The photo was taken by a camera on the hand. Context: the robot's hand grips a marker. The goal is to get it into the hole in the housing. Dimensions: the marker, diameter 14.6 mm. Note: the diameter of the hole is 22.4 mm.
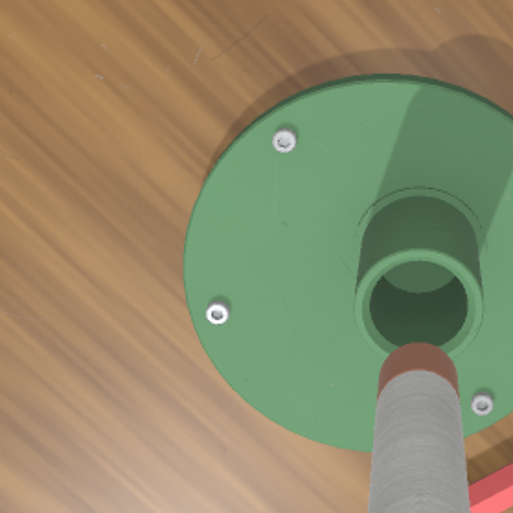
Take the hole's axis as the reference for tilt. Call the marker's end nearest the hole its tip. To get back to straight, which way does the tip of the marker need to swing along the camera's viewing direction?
Toward the camera

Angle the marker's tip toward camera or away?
toward

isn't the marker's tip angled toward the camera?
no

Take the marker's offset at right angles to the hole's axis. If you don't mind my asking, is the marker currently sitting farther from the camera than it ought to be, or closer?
closer
